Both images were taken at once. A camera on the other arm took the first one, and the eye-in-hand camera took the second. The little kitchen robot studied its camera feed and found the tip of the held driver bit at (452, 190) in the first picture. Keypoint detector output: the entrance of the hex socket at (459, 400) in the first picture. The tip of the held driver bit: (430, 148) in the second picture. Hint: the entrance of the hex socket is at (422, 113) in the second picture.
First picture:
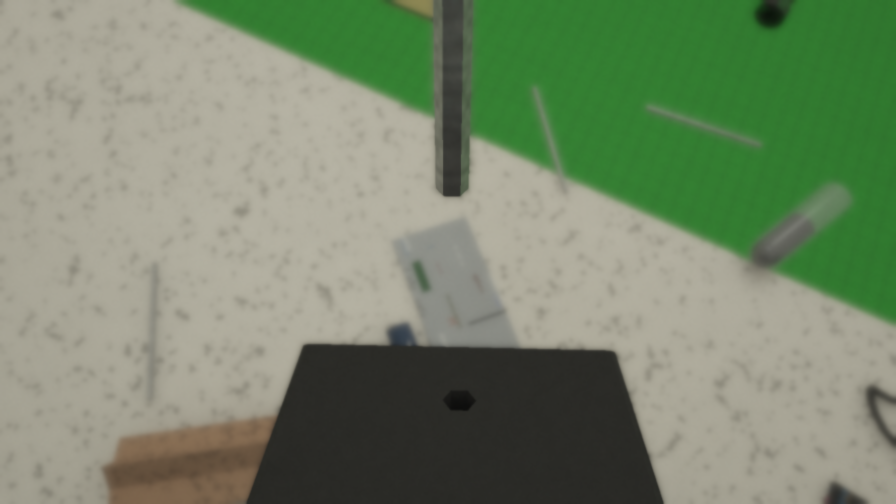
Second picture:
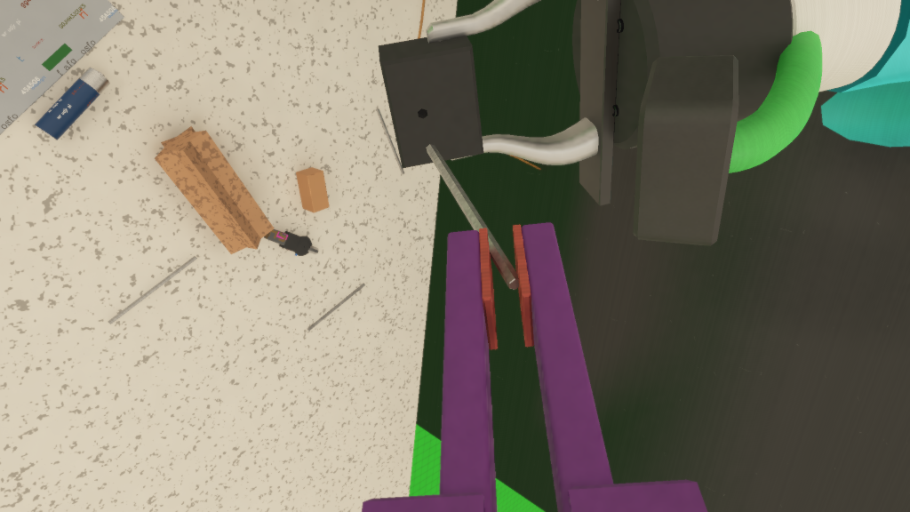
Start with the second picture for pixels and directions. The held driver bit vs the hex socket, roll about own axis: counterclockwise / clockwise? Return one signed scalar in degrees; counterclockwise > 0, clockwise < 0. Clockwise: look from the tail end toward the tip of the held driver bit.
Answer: 0
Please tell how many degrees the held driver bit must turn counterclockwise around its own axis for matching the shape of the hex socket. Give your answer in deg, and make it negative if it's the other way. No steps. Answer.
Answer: 0
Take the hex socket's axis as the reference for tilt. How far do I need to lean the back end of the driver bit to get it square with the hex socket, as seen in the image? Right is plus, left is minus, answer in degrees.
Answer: -9°
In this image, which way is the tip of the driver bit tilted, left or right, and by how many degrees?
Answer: Left, 9 degrees
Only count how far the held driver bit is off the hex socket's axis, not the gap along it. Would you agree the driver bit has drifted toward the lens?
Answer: No
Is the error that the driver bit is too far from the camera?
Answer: Yes
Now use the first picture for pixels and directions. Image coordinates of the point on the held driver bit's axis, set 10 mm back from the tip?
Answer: (452, 97)
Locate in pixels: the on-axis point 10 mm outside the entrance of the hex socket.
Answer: (460, 333)
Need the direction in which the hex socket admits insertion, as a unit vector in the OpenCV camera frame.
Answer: [0.00, 0.87, 0.49]
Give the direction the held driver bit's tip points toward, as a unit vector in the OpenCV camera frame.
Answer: [0.00, 0.79, 0.62]
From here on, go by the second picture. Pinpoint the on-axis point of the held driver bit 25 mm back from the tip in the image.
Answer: (451, 181)
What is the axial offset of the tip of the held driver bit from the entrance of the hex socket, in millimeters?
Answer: 27.6
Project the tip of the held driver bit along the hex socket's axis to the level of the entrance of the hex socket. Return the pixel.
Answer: (423, 116)
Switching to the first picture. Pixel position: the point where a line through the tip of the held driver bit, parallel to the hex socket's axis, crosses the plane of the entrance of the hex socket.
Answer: (449, 399)
